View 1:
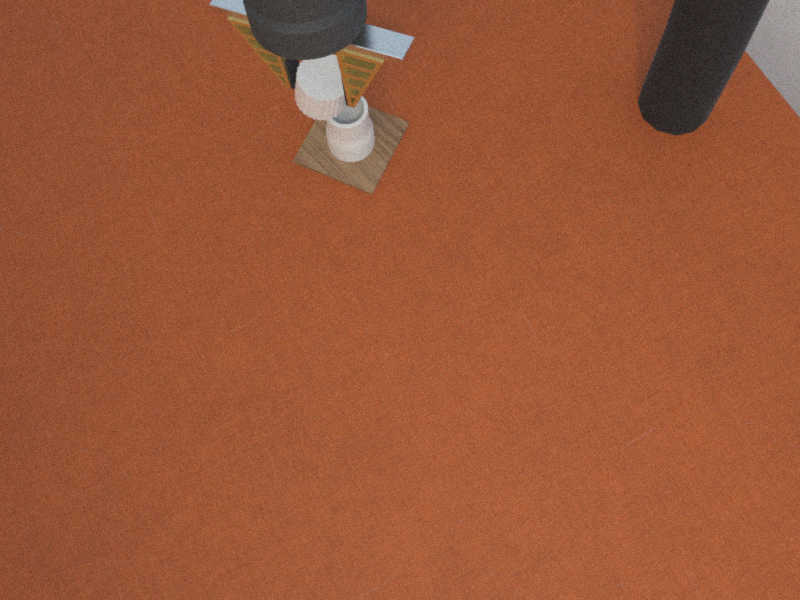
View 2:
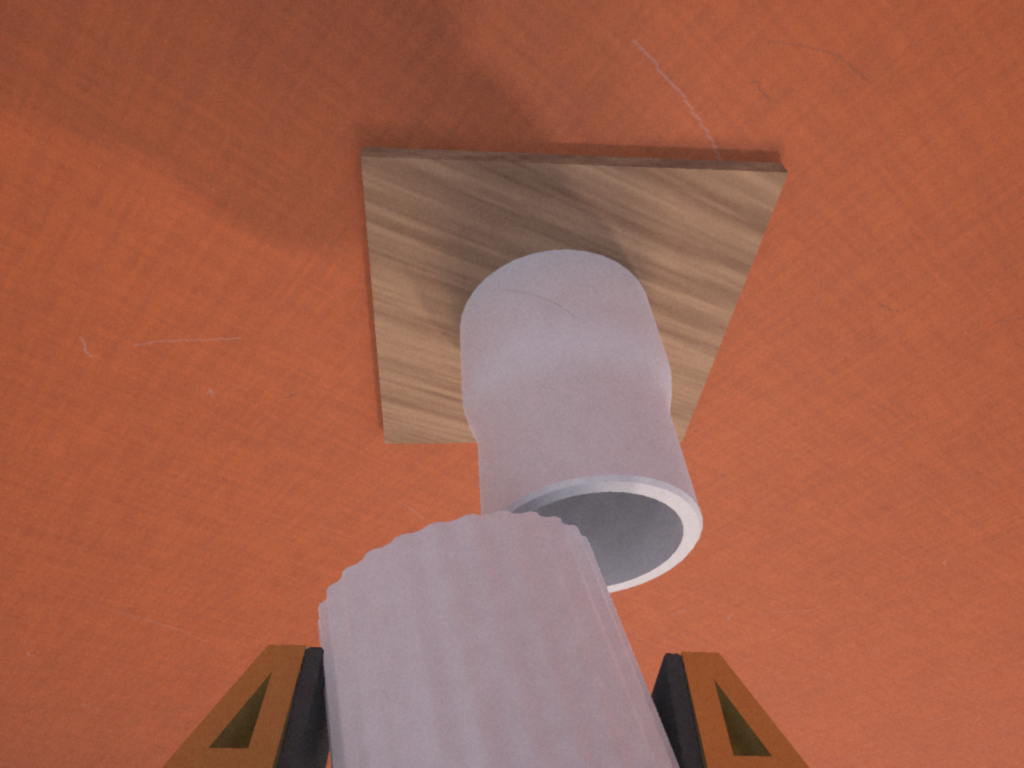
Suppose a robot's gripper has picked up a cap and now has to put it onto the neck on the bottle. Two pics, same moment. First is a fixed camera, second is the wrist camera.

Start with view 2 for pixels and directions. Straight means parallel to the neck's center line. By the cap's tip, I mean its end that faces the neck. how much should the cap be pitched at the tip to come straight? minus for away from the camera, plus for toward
-1.8°
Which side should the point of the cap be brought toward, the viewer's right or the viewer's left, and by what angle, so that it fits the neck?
The viewer's right, 11.4°
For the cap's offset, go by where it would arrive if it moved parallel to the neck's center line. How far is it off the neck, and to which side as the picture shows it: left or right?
18.5 mm to the left
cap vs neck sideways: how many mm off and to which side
18.5 mm, left
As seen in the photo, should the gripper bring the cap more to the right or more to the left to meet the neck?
It should bring it more to the right.
